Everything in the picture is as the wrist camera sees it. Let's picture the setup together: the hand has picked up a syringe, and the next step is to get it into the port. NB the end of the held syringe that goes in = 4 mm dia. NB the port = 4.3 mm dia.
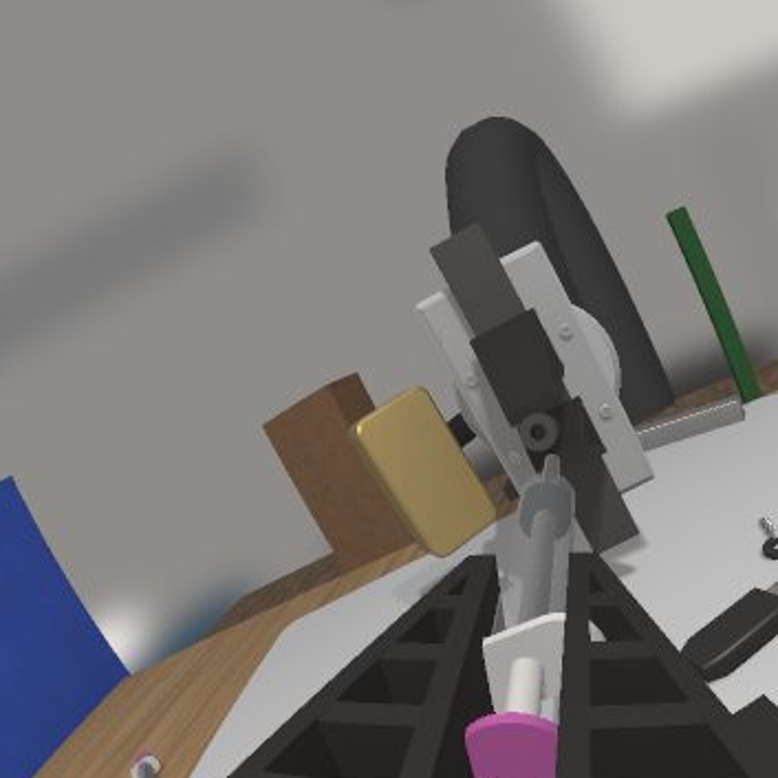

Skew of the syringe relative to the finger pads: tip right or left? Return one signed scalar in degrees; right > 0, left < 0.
0

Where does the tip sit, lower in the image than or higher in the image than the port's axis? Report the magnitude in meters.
0.006 m lower

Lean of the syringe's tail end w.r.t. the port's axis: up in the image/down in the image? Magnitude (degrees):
19° down

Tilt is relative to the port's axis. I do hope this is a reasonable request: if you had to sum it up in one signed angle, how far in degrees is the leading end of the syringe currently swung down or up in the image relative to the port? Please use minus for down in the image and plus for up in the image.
+19°

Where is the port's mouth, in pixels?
[537, 432]

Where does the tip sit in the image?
[552, 460]

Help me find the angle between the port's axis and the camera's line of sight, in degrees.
5

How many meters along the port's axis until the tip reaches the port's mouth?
Unclear from nearly end-on: roughly 0.010 to 0.026 m. A side view would settle it.

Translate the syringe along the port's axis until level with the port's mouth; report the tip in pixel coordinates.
[556, 454]

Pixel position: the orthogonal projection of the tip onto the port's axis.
[530, 435]

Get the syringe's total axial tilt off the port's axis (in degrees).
19
